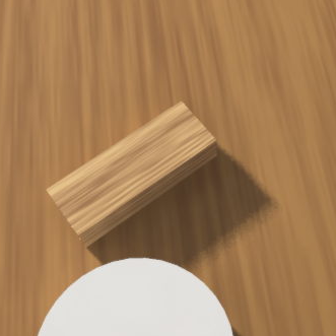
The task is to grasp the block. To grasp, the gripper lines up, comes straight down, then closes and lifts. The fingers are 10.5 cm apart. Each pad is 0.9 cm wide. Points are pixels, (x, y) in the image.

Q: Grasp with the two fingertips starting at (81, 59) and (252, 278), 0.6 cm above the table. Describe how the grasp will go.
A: It's held firmly, and lifts cleanly.
